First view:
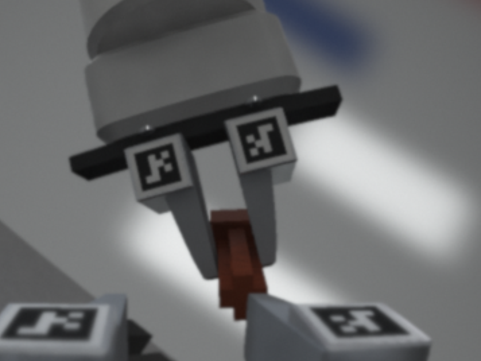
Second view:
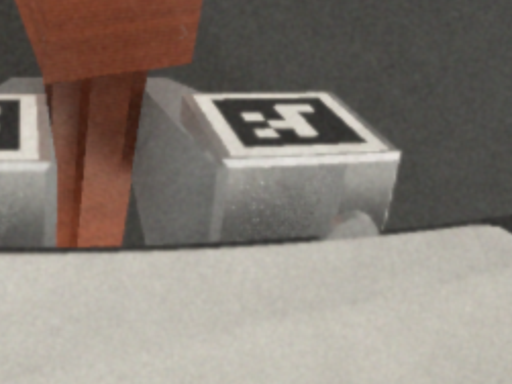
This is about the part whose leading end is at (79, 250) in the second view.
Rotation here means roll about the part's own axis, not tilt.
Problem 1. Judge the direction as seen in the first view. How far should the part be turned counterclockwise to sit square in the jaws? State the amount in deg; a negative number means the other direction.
12.2
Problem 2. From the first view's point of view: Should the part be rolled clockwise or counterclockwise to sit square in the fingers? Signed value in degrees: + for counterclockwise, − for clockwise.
12.2
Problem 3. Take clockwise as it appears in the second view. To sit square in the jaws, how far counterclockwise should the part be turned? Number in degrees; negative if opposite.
-12.2
